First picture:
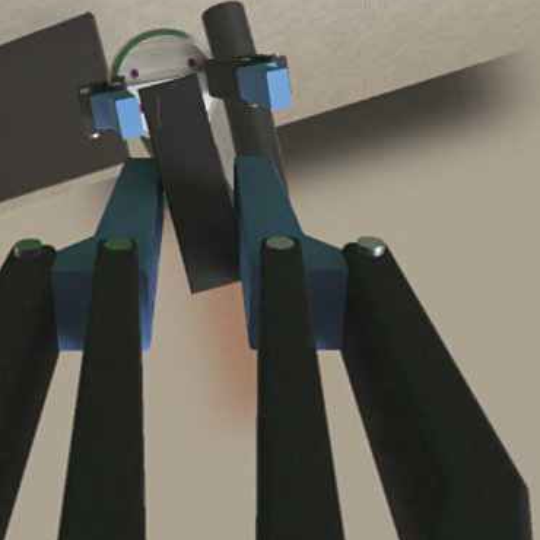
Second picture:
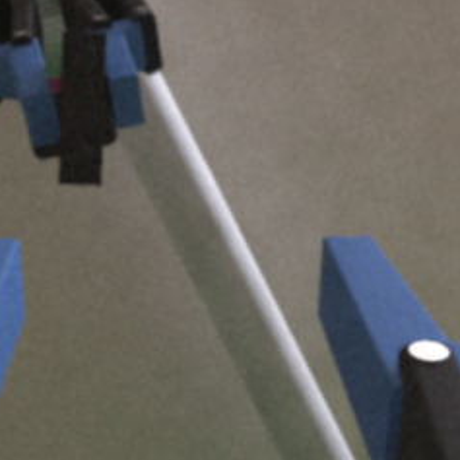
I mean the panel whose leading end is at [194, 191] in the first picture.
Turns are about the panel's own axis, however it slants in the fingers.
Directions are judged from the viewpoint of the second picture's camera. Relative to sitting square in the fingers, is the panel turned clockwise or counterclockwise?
Clockwise

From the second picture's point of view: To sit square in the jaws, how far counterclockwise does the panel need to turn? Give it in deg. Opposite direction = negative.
14

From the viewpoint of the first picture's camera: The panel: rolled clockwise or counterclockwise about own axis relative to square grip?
Counterclockwise

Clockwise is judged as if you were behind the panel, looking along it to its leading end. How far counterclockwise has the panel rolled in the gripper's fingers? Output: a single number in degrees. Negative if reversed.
14
